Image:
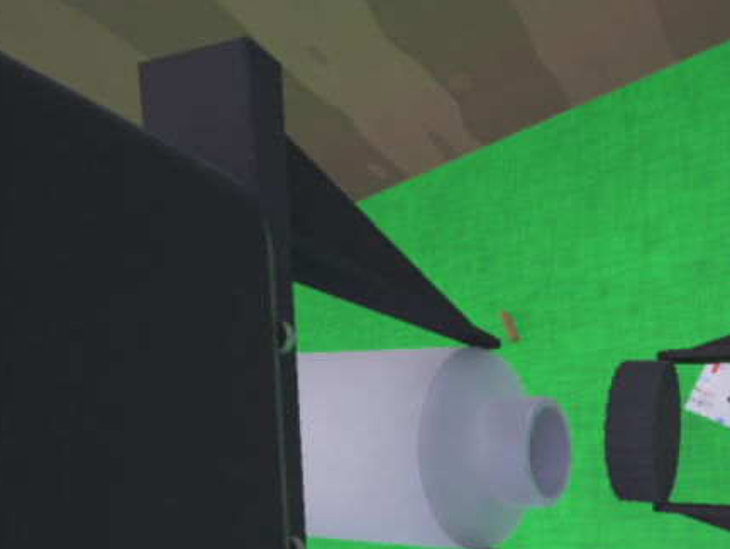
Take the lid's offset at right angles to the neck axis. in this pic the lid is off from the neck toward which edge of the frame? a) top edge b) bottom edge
a

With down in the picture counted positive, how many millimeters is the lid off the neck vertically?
-7.0 mm

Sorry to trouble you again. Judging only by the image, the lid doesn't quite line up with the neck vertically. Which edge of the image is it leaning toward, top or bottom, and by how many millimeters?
Top, 7.0 mm

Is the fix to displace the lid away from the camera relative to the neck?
Yes
